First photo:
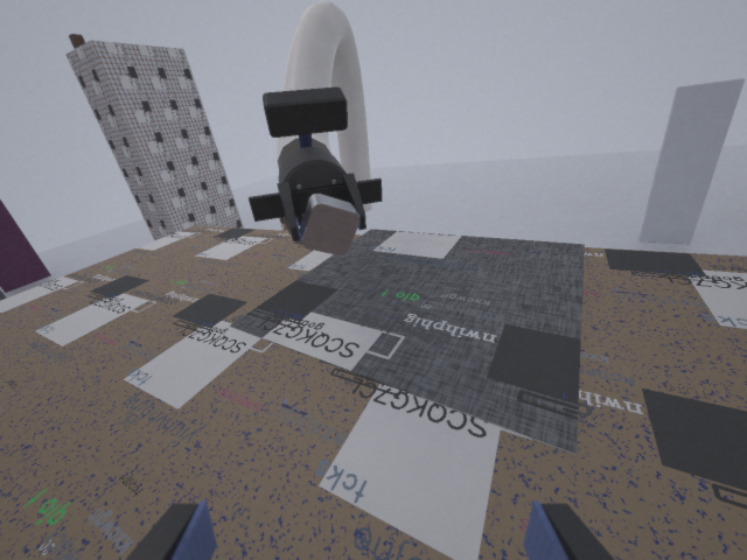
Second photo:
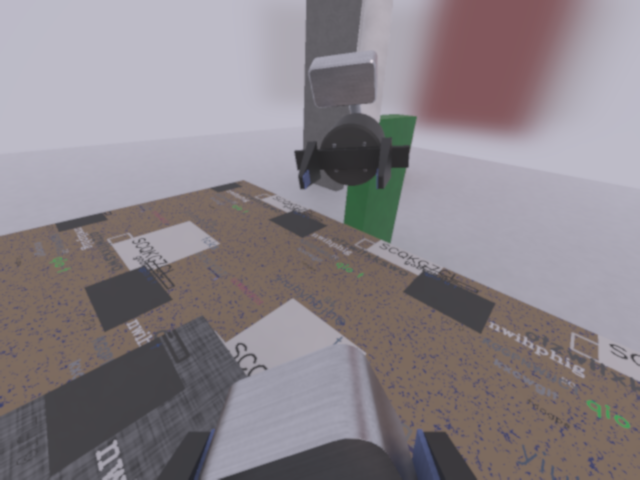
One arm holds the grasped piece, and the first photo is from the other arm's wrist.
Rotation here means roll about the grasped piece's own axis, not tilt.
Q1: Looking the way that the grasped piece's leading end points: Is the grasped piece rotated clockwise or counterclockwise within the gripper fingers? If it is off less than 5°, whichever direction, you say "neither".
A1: counterclockwise

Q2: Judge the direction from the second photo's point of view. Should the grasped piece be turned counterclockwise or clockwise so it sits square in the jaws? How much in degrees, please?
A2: 26° clockwise

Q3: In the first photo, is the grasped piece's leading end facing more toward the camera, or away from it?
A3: toward

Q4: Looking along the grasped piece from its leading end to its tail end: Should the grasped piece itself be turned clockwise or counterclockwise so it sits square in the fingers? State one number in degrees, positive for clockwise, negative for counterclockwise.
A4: -26
